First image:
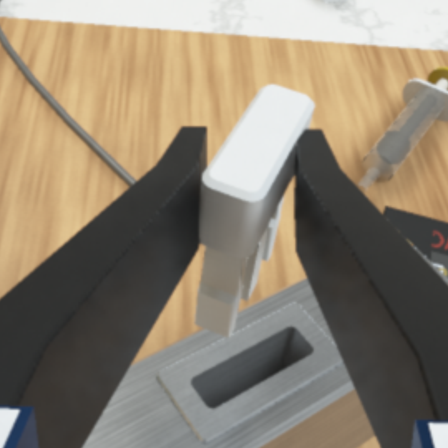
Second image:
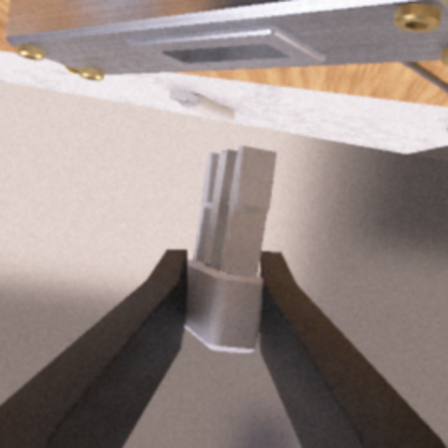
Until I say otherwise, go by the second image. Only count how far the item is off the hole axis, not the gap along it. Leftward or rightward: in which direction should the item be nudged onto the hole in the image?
Leftward
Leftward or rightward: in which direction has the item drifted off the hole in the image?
Rightward
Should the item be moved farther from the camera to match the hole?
No
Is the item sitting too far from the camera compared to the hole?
Yes
